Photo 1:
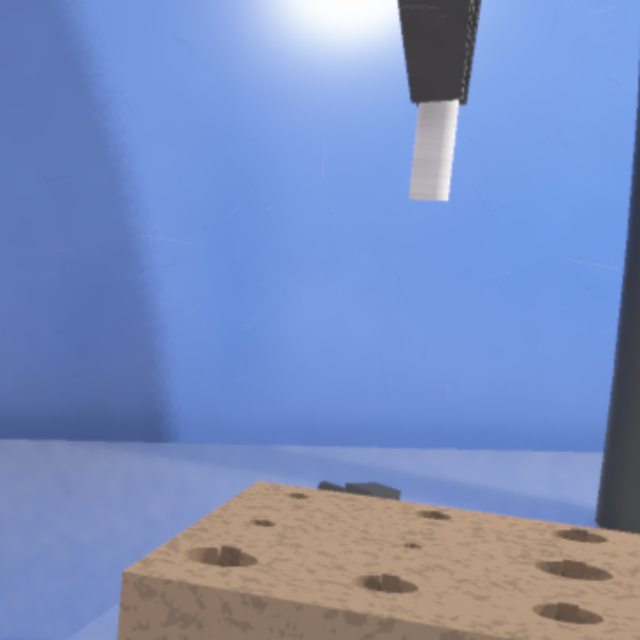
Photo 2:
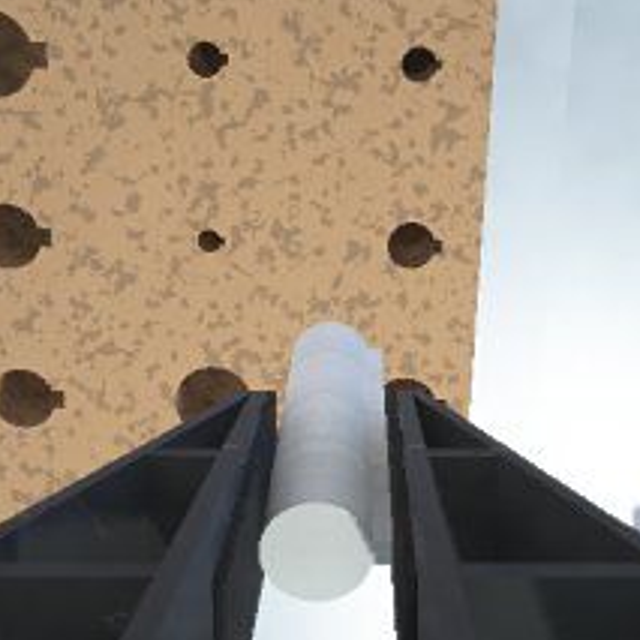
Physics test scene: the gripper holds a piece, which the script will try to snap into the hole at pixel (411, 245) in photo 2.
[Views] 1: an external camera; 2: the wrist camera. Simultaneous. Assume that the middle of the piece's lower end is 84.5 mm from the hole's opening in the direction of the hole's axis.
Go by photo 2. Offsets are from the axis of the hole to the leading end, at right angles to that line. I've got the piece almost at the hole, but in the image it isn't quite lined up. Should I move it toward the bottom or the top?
bottom
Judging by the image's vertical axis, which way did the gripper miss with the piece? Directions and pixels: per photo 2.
Up
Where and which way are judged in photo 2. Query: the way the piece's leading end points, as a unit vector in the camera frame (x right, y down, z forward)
[0.00, -0.32, 0.95]
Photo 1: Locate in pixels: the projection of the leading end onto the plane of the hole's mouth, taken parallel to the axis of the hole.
[392, 520]
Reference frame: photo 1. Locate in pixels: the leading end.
[428, 199]
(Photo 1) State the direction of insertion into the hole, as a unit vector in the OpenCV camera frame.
[-0.06, 0.99, 0.16]
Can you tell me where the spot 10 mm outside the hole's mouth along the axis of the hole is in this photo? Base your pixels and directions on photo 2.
[413, 259]
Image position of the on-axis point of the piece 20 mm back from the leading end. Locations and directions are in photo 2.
[325, 428]
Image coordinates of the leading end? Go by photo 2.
[330, 357]
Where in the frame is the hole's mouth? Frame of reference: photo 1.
[432, 515]
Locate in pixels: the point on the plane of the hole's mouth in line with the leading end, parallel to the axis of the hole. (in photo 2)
[341, 204]
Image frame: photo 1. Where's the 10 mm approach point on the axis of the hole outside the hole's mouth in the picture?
[436, 479]
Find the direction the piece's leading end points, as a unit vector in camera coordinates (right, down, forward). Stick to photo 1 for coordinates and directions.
[-0.06, 0.99, 0.16]
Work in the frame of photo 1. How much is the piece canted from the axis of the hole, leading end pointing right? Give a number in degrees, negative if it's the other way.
0
